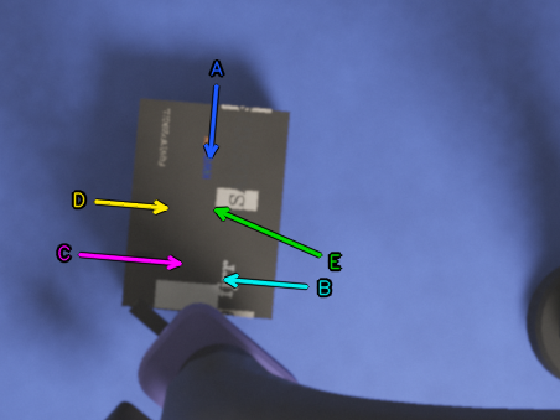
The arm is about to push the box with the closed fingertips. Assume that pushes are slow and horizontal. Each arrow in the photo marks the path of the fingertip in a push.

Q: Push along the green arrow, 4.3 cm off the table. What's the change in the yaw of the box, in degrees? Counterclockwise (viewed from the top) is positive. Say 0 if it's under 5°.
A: 0
